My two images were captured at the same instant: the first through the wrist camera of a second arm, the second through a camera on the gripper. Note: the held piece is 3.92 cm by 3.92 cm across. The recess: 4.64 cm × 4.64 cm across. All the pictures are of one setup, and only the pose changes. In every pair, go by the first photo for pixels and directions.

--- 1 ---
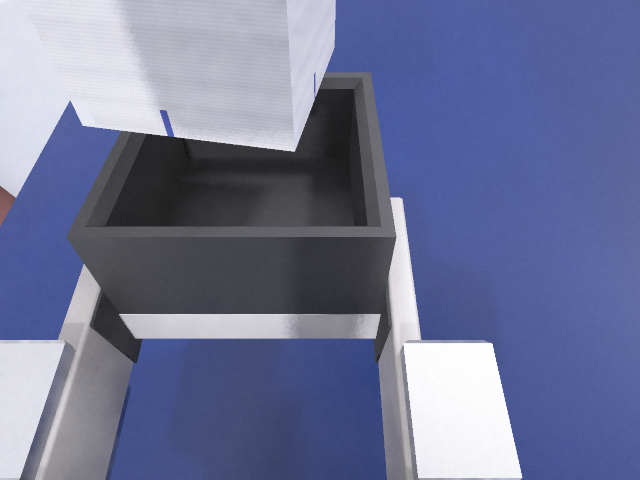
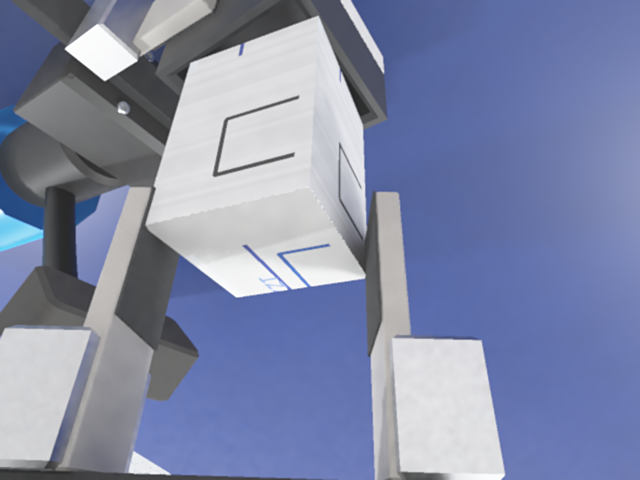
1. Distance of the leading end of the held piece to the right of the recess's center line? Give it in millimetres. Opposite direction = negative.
-3.3

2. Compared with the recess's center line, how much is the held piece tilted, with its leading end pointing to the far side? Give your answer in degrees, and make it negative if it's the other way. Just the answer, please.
0.0

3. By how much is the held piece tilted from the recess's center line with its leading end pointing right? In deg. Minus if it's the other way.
0.0

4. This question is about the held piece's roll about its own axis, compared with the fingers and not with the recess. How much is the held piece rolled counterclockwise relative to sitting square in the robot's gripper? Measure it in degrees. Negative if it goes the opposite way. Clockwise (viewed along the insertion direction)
21.2
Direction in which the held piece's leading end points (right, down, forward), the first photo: [0.00, 0.66, 0.75]

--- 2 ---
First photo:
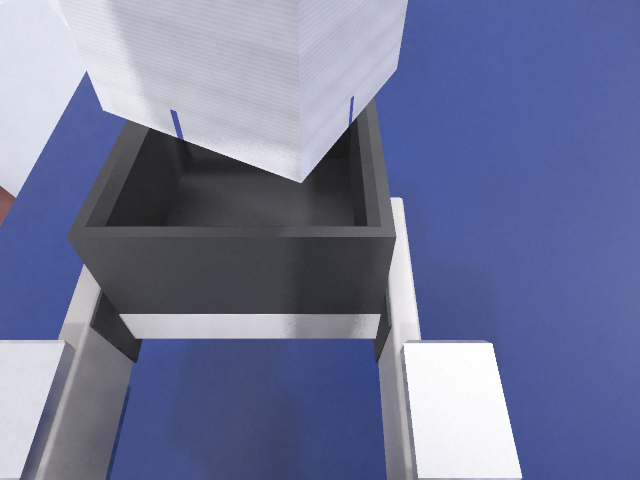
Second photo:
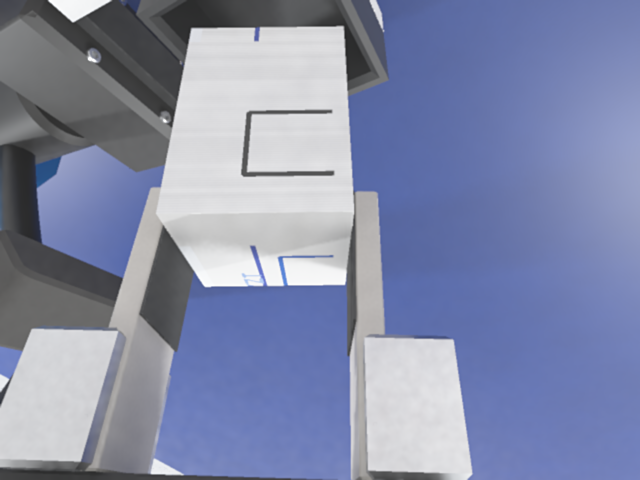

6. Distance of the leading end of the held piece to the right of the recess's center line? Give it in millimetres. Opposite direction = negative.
3.5

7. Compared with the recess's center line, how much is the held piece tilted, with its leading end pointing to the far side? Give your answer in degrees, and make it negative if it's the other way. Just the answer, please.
0.2

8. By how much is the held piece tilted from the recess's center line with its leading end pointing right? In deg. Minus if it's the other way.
-1.1

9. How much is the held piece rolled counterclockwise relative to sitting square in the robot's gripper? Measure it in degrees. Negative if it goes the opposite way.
-0.1
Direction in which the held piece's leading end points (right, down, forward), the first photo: [-0.02, 0.66, 0.75]

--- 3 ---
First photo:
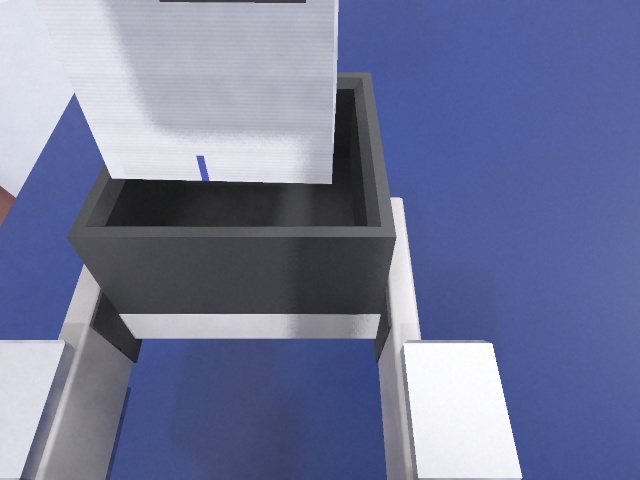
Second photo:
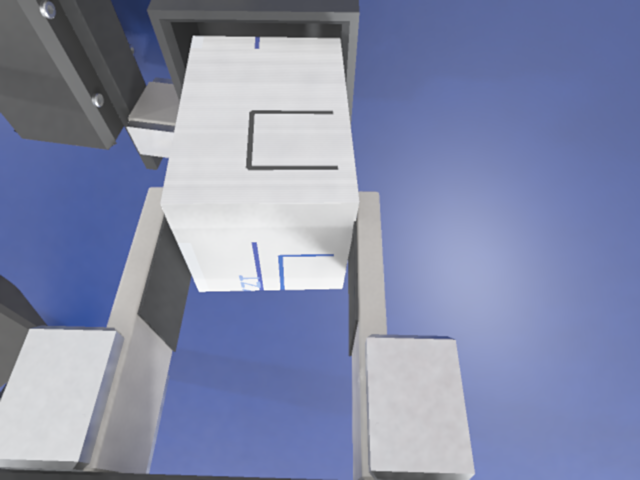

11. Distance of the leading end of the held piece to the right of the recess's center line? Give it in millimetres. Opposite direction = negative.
-1.3

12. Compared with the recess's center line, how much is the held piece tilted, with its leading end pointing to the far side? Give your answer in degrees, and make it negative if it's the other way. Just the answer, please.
-4.1

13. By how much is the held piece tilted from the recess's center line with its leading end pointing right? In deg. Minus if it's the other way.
-0.4

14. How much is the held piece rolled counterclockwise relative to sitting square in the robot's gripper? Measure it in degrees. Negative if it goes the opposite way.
-2.8
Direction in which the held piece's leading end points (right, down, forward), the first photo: [0.01, 0.71, 0.71]

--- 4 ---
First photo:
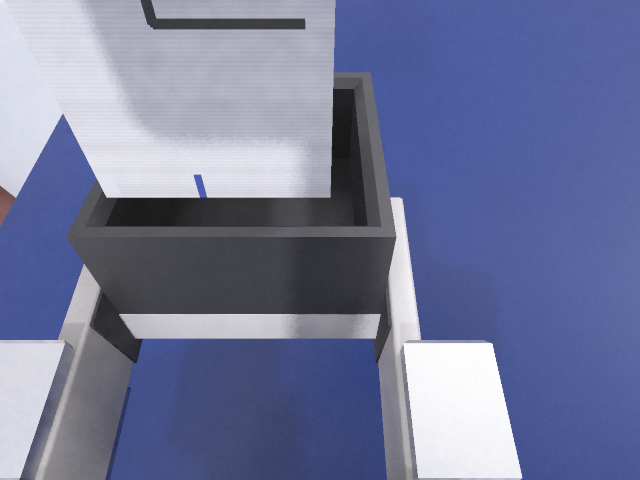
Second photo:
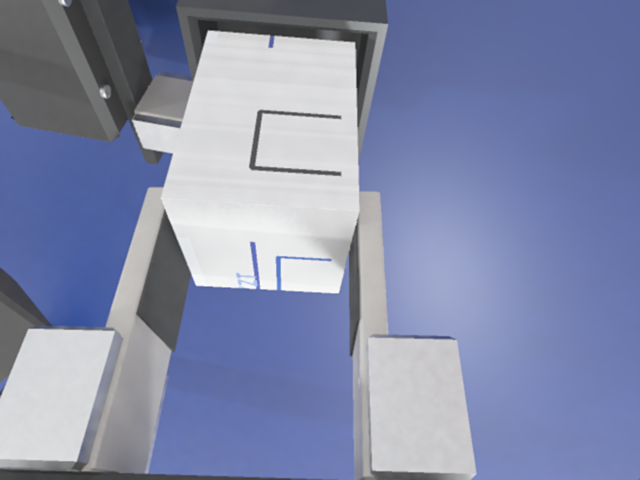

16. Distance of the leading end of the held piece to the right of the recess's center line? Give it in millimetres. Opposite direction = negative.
-3.0

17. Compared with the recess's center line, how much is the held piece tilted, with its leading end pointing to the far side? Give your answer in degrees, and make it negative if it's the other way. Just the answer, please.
0.0

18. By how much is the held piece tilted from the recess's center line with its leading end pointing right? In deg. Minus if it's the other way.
0.0

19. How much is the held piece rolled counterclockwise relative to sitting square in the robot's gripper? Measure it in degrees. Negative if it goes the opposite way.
-4.2
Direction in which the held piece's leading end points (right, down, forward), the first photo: [0.00, 0.66, 0.75]
